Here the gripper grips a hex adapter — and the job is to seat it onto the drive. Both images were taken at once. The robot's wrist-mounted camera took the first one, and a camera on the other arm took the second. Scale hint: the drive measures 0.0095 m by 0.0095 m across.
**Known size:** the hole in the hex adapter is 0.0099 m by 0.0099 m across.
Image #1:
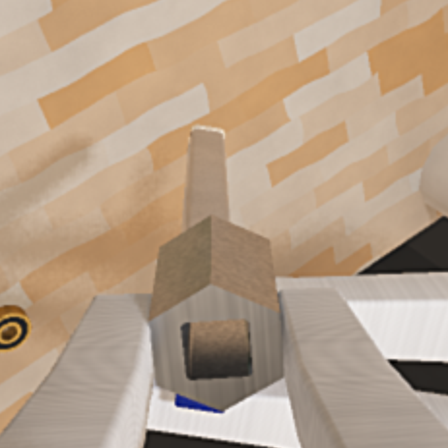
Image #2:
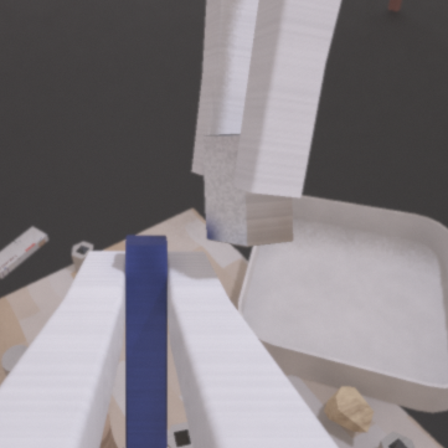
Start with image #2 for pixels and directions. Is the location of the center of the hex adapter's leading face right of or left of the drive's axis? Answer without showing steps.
right
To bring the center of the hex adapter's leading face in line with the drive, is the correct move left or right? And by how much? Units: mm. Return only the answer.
left, 24.1 mm
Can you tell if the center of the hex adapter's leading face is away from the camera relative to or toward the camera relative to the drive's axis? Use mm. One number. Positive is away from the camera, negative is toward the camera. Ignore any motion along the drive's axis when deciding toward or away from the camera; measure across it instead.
+4.4
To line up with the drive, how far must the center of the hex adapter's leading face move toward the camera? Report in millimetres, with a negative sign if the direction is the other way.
+4.4
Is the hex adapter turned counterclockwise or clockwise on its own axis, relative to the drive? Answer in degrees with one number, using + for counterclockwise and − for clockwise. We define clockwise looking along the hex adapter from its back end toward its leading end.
+15
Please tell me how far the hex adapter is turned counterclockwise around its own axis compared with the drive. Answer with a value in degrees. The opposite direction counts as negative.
+15
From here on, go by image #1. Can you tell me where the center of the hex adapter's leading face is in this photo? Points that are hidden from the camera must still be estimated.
(216, 270)
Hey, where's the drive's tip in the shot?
(203, 388)
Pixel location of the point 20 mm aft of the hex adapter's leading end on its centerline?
(217, 335)
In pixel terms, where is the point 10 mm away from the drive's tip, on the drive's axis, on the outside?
(203, 423)
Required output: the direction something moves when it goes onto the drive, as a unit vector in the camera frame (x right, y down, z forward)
[0.00, -0.29, 0.96]
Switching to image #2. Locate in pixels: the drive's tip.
(146, 239)
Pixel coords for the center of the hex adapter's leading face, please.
(250, 235)
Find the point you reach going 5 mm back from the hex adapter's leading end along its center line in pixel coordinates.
(249, 214)
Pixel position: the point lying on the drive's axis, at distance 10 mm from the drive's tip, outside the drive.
(146, 196)
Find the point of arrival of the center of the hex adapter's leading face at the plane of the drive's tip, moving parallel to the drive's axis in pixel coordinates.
(250, 237)
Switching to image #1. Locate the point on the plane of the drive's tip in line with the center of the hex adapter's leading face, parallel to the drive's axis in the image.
(216, 269)
